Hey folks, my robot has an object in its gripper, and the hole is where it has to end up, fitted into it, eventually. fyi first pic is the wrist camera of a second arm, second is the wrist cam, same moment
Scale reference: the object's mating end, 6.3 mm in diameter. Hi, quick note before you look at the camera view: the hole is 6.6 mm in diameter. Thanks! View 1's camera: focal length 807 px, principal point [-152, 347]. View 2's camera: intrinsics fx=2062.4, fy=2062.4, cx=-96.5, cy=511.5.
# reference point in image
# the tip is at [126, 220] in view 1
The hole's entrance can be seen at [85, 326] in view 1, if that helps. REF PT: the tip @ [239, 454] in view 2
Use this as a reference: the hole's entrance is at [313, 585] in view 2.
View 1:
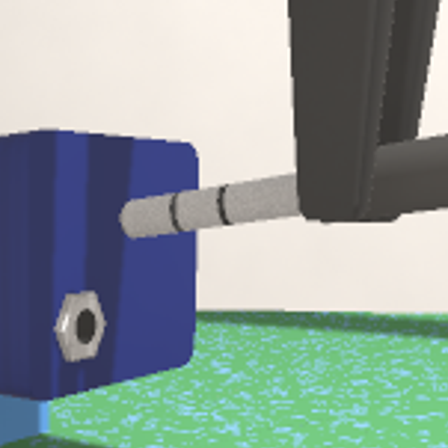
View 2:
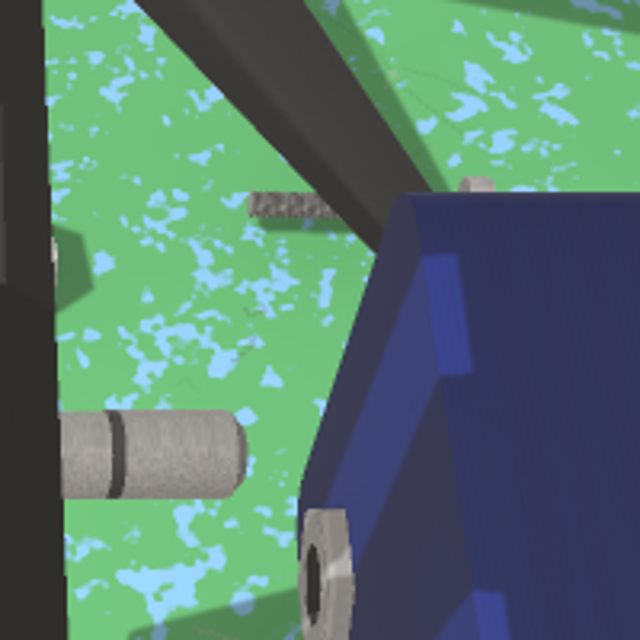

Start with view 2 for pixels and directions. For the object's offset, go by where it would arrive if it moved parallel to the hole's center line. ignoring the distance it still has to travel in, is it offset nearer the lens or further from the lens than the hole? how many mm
nearer the lens, 16.2 mm

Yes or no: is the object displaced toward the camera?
Yes

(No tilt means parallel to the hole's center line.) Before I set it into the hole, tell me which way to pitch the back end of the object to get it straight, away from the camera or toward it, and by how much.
Away from the camera by 7°

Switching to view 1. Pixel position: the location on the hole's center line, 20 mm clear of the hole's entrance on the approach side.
[191, 334]

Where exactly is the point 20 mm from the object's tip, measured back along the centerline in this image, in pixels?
[249, 201]

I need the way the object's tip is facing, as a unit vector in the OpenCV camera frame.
[-0.69, 0.03, 0.72]

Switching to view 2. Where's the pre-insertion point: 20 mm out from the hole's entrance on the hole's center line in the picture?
[62, 585]

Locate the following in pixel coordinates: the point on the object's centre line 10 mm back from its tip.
[102, 455]

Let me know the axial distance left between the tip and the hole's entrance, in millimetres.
8.5

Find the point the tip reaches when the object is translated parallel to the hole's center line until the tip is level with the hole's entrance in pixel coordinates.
[357, 454]

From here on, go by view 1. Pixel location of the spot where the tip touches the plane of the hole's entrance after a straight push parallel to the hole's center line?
[83, 222]

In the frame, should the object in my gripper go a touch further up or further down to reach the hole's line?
down
